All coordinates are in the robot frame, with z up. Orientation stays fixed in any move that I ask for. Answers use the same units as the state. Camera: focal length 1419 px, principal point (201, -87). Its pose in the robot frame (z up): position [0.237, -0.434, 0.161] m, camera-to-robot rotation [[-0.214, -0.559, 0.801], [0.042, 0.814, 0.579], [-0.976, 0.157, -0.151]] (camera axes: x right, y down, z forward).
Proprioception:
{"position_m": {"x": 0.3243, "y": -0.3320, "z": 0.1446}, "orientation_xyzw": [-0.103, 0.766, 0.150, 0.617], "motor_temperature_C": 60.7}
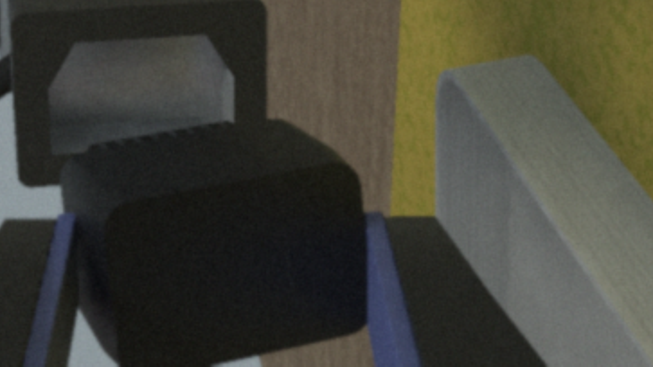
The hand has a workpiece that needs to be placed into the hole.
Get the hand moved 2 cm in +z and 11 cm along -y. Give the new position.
{"x": 0.3243, "y": -0.4420, "z": 0.1646}
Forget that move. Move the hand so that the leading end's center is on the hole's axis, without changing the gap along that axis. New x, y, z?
{"x": 0.3256, "y": -0.3355, "z": 0.1445}
